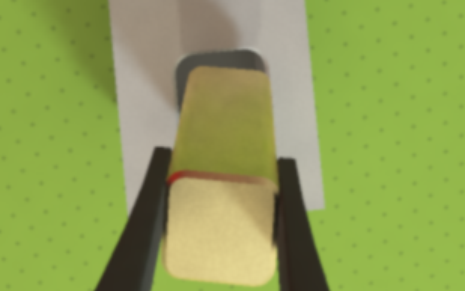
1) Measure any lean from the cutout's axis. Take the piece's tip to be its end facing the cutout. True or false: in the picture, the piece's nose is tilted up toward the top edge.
True

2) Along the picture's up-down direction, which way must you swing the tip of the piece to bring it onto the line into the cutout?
Downward

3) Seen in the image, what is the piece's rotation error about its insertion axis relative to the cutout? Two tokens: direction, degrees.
clockwise 9

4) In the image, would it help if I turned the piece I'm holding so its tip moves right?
No

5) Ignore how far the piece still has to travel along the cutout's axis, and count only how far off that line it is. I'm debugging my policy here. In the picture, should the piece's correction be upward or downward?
Upward

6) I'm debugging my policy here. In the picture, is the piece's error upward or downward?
Downward

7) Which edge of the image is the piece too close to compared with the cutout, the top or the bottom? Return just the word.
bottom

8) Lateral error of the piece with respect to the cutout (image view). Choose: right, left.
Right

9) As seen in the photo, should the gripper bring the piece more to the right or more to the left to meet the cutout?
It should bring it more to the left.

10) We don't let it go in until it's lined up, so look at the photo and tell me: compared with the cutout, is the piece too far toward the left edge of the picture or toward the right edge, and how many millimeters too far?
Toward the right edge, 0.7 mm
